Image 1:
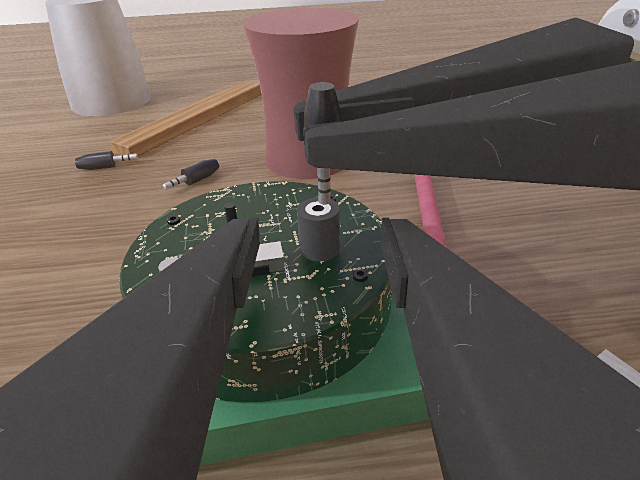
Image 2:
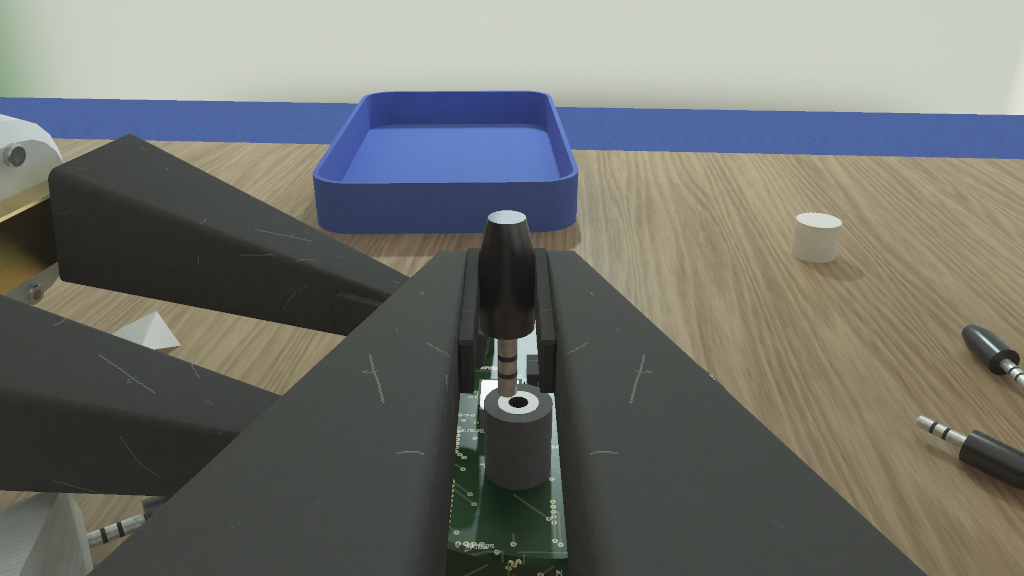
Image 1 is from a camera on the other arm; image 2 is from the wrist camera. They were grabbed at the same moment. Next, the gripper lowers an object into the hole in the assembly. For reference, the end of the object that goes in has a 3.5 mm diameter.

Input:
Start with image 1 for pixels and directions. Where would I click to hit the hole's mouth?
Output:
[318, 208]
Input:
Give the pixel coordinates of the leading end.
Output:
[324, 202]
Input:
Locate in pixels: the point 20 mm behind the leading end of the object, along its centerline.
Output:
[323, 138]
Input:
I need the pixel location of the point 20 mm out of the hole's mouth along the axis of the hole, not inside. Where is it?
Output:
[315, 146]
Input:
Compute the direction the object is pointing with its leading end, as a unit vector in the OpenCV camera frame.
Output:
[0.03, 0.80, 0.59]
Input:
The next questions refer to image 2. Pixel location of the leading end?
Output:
[507, 394]
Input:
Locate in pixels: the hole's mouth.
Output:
[518, 402]
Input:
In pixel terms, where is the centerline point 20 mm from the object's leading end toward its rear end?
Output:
[507, 295]
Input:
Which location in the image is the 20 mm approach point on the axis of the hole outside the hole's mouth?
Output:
[519, 305]
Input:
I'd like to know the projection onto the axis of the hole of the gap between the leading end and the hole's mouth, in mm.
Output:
2.9 mm
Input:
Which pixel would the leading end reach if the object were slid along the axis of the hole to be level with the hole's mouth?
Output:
[507, 407]
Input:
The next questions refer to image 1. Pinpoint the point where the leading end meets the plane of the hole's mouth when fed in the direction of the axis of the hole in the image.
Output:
[324, 211]
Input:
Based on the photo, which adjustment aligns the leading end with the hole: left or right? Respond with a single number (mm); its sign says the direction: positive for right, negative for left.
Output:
-2.0
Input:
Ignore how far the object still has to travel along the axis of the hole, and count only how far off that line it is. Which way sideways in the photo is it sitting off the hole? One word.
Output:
right
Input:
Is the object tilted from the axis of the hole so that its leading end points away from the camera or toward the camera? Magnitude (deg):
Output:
0°
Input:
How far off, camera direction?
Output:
1.7 mm too close to the camera.
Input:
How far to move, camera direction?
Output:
1.7 mm away from the camera.
